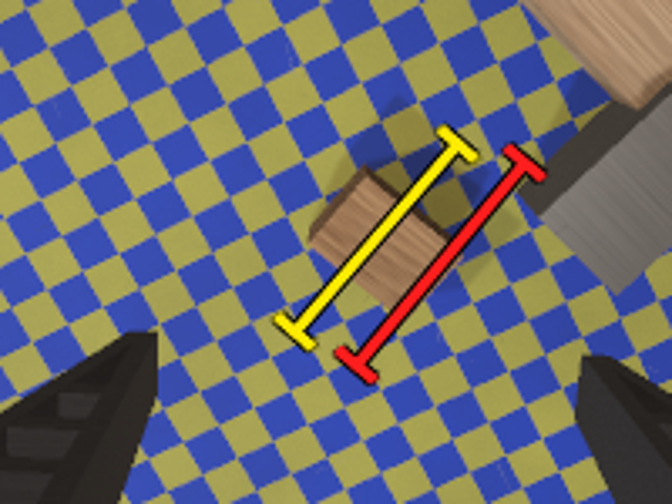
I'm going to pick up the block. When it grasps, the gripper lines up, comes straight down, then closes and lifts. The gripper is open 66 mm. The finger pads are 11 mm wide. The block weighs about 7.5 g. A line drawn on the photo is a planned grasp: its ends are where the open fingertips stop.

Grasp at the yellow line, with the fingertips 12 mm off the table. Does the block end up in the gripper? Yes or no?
Yes
